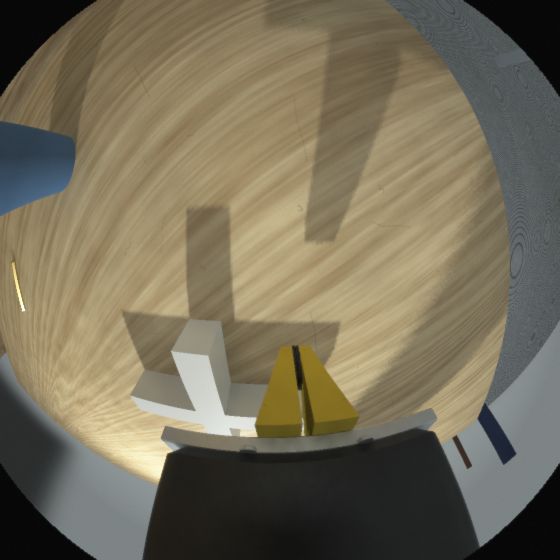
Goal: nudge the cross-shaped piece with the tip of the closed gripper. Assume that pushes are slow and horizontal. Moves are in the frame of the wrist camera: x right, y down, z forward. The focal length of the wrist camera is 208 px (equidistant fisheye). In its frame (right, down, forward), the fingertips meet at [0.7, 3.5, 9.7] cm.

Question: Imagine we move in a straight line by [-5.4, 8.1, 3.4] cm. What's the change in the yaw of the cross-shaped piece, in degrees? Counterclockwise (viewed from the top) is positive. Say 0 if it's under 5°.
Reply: -20

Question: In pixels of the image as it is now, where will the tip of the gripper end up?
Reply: [221, 427]
